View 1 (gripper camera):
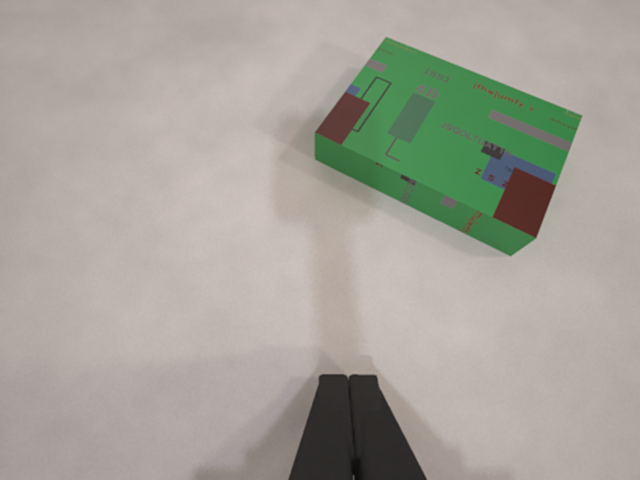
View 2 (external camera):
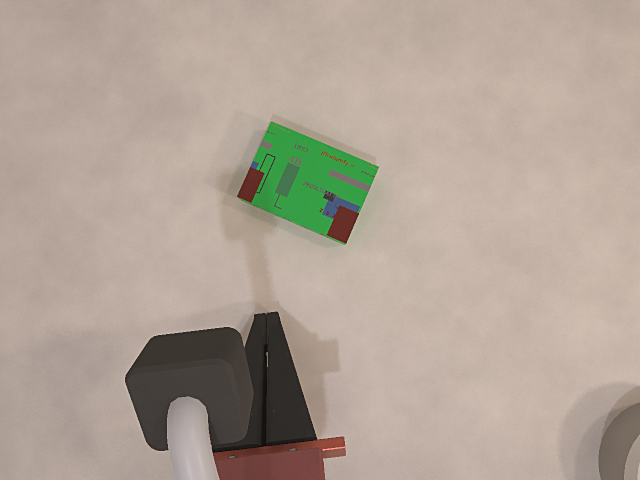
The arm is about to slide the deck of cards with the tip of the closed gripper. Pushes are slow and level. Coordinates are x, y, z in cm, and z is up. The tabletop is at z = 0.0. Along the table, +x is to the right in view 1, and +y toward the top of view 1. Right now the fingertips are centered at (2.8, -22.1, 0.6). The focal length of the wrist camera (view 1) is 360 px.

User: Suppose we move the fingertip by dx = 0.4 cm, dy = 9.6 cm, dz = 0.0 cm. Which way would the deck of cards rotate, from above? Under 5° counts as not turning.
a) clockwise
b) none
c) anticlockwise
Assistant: a

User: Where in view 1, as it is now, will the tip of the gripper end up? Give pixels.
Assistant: (349, 141)

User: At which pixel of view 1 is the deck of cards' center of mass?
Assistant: (443, 138)

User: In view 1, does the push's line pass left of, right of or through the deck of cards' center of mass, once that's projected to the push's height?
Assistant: Left of it

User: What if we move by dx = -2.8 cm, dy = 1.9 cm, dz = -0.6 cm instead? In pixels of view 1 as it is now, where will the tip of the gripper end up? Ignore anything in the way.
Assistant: (265, 328)
